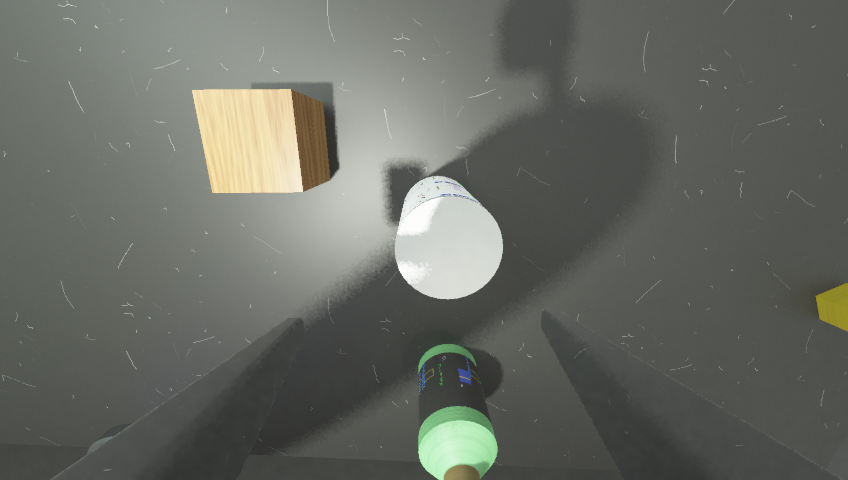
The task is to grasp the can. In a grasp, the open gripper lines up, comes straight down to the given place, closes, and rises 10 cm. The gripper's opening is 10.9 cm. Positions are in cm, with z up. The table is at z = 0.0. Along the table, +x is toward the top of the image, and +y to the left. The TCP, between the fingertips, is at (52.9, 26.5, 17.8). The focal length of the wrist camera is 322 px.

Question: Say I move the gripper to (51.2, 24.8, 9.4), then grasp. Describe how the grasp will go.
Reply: It slips out as the fingers close.

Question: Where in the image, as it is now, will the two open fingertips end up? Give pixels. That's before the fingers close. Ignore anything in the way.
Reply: (368, 284) and (518, 280)

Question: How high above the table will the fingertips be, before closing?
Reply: 9.4 cm

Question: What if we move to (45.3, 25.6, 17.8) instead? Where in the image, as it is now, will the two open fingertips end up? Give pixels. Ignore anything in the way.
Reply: (336, 454) and (542, 446)

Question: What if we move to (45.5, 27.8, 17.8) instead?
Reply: (292, 453) and (500, 445)

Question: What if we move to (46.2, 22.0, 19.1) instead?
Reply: (403, 465) and (628, 456)

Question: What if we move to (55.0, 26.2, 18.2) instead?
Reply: (301, 291) and (557, 283)

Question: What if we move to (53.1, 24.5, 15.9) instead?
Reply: (354, 303) and (566, 296)

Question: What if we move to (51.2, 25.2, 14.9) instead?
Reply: (347, 326) and (542, 319)

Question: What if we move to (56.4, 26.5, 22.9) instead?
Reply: (225, 318) and (623, 305)

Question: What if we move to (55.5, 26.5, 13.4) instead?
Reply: (324, 244) and (517, 238)
